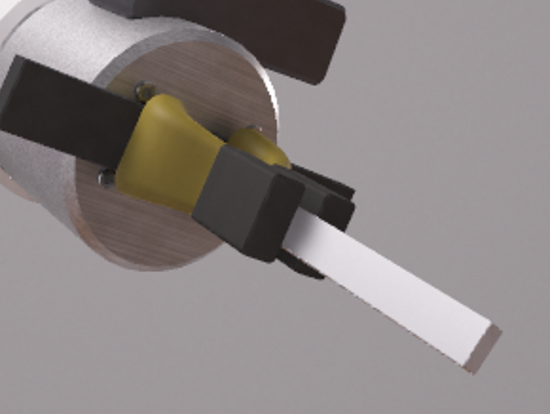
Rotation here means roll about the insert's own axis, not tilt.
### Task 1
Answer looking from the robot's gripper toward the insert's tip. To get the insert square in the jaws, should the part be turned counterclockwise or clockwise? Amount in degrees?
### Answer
Clockwise, 15°
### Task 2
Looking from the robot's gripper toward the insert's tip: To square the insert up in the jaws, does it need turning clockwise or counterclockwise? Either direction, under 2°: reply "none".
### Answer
Clockwise
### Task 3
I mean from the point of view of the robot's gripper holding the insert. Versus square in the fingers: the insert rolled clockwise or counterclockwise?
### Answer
Counterclockwise
